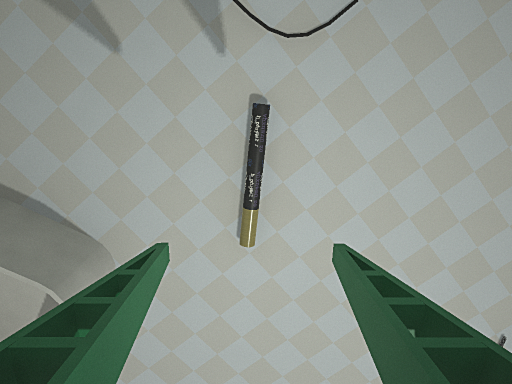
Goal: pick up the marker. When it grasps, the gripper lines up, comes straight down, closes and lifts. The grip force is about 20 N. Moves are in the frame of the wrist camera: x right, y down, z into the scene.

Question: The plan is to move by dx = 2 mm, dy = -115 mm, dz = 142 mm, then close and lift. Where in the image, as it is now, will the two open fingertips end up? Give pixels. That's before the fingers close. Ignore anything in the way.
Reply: (215, 92) and (296, 93)

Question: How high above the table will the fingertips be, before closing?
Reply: 10 mm

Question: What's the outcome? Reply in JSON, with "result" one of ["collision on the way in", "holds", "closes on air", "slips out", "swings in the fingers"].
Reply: {"result": "closes on air"}
